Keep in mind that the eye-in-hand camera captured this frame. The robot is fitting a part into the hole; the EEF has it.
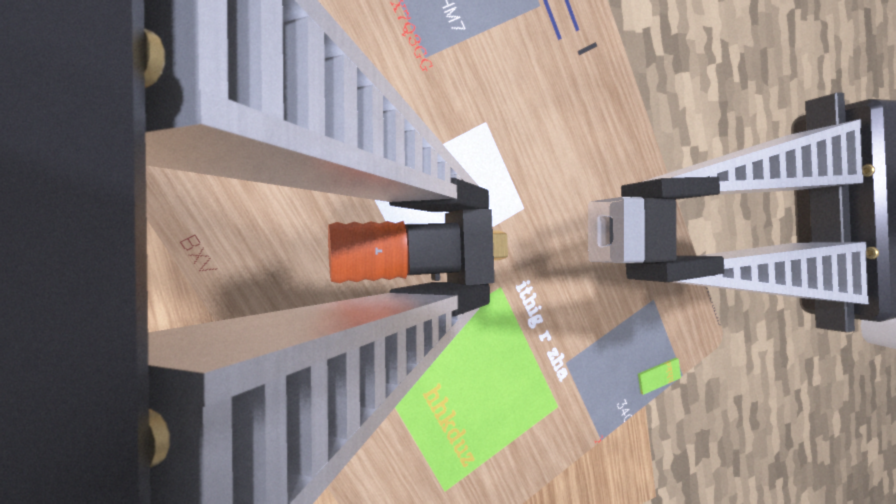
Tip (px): [503, 245]
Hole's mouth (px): [605, 230]
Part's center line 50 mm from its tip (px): [345, 252]
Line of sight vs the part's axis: 62°
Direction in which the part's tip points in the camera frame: [0.93, -0.05, 0.36]
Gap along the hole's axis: 36.8 mm
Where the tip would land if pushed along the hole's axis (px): [596, 244]
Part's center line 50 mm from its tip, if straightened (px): [345, 246]
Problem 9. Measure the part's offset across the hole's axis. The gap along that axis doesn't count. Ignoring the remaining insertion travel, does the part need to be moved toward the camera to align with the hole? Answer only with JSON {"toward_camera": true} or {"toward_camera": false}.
{"toward_camera": true}
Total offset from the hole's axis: 6.5 mm
